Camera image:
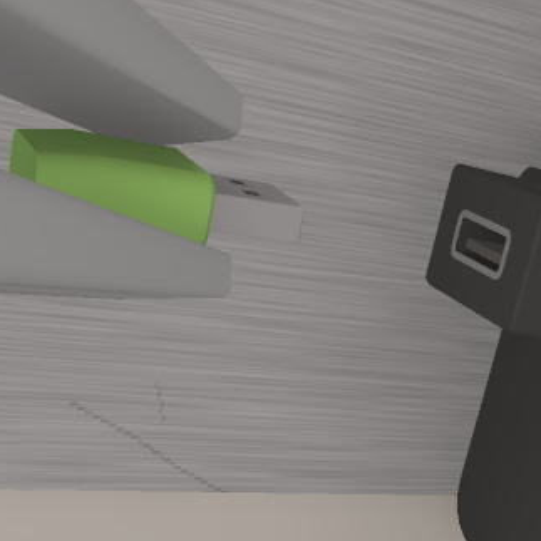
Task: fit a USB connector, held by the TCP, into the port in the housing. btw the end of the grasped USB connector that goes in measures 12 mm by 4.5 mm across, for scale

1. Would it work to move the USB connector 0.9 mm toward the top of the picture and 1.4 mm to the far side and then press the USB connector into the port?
Not yet. Roll the USB connector 2° counterclockwise, as seen from its tail end. Then make that move, and slide it straight in.
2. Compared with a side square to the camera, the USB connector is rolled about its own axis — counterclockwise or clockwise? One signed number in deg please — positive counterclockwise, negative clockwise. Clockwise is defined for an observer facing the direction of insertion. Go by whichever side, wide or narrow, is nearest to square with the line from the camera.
-12
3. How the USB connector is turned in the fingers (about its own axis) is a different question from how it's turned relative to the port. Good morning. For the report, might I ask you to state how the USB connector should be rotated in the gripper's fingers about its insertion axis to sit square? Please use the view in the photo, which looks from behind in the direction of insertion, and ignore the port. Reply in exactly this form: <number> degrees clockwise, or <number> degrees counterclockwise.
25 degrees counterclockwise
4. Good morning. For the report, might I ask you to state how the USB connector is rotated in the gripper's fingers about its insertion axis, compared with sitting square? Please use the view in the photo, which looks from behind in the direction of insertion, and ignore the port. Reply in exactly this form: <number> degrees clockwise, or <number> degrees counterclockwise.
25 degrees clockwise
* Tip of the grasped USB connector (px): (284, 213)
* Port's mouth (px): (480, 243)
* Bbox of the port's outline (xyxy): [454, 216, 507, 273]
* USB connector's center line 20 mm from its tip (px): (121, 187)
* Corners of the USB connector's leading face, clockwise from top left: (271, 183), (306, 207), (298, 244), (264, 218)
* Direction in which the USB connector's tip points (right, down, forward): [0.83, 0.02, 0.55]
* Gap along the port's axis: 29.7 mm
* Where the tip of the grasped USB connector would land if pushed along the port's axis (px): (484, 251)
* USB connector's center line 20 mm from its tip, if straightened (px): (121, 181)
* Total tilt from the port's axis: 2°
